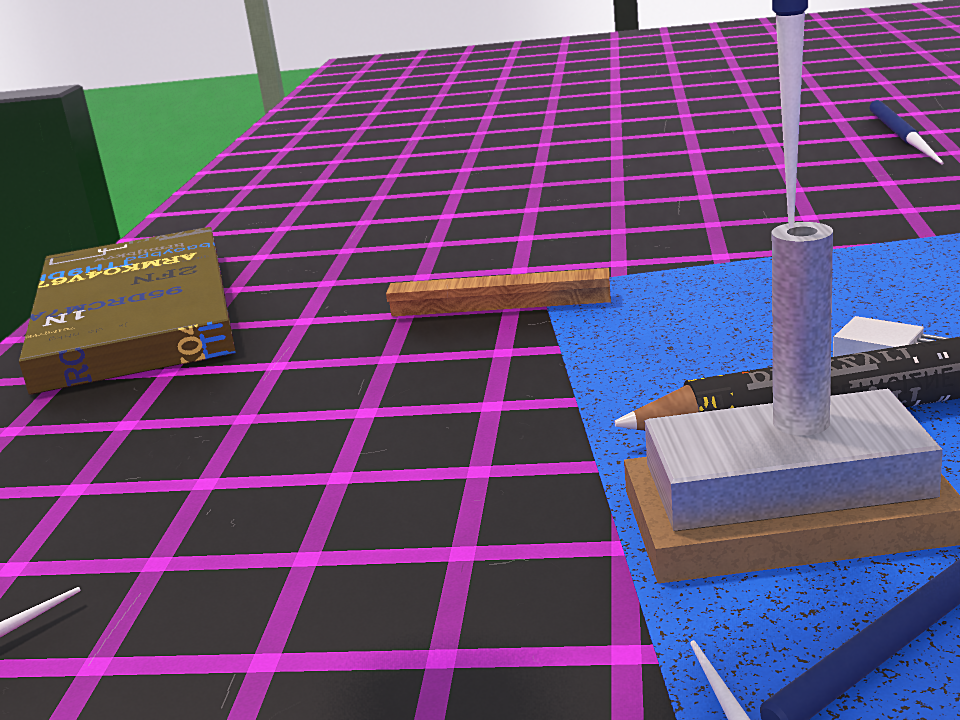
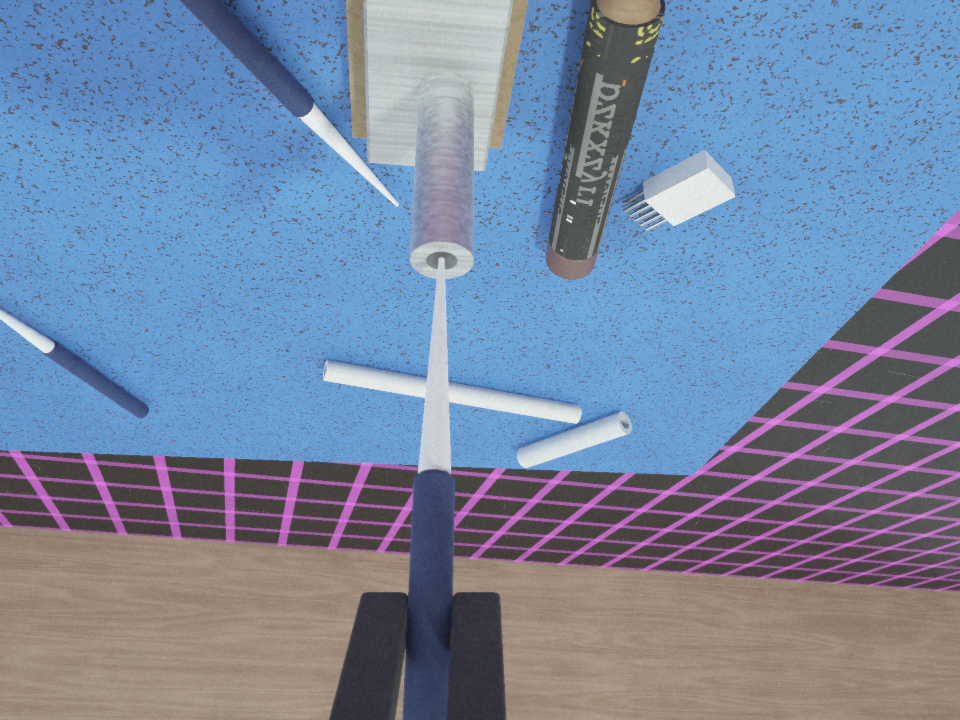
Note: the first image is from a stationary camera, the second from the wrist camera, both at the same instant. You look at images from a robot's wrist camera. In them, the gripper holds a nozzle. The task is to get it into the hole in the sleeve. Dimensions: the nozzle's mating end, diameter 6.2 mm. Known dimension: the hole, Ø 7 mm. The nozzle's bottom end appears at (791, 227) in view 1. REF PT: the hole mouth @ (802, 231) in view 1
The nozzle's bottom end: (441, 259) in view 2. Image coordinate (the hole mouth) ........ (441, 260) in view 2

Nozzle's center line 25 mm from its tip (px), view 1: (790, 123)
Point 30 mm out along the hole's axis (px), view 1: (802, 105)
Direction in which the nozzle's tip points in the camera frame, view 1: [0.12, 0.90, 0.42]
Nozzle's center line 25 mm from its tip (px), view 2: (438, 360)
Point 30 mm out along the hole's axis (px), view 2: (438, 382)
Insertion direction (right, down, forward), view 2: [0.00, -0.88, 0.48]
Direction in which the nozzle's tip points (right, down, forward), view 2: [0.00, -0.87, 0.49]
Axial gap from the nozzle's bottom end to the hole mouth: 1.5 mm
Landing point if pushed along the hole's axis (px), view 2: (441, 253)
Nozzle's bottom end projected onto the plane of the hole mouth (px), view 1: (791, 233)
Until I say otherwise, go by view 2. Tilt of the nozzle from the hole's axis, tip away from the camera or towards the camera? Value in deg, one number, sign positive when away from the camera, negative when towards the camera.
0
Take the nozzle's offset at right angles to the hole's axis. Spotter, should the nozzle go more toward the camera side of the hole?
No
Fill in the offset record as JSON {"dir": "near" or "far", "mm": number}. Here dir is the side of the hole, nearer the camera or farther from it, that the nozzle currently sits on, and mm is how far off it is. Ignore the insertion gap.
{"dir": "near", "mm": 2.7}
